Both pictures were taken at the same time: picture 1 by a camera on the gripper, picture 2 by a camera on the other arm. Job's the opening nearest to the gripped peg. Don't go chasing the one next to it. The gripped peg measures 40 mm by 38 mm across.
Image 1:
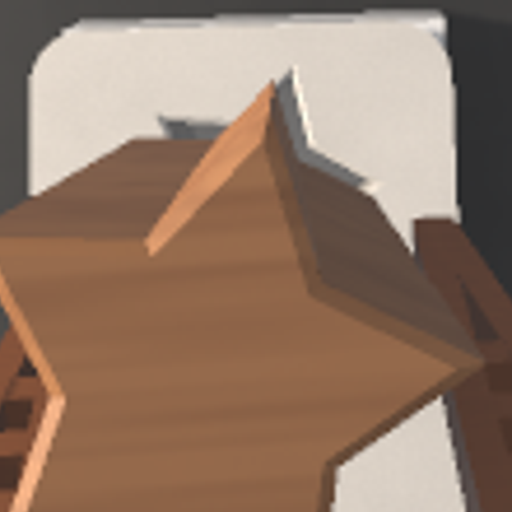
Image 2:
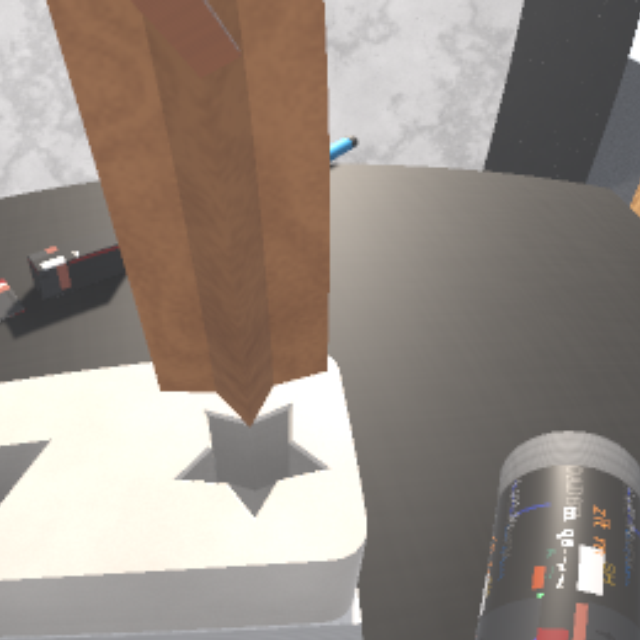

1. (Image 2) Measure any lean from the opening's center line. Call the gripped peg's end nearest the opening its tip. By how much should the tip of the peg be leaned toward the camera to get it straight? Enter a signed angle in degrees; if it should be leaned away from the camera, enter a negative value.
3°
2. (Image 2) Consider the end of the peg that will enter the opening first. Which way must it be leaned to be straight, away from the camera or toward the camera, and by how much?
Toward the camera, 3°
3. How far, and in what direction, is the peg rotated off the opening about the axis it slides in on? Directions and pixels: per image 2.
3 degrees counterclockwise
